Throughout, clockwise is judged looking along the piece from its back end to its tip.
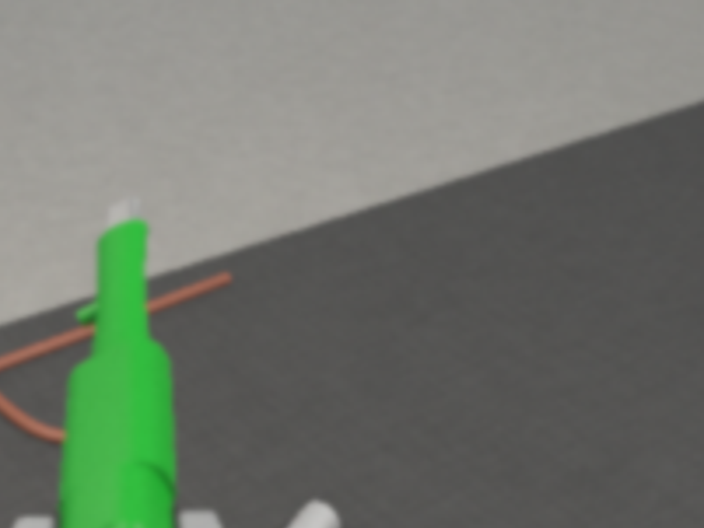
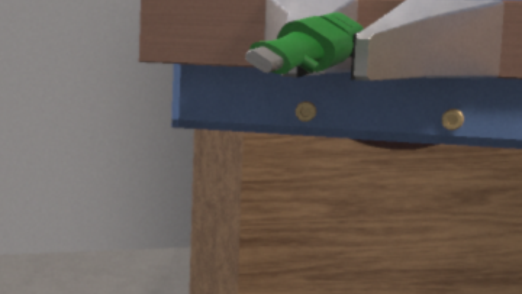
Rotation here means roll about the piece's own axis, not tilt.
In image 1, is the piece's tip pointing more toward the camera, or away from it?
away
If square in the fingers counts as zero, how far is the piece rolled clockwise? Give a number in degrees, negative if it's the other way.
-30.1
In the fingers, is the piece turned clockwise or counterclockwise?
counterclockwise
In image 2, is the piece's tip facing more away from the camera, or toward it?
toward
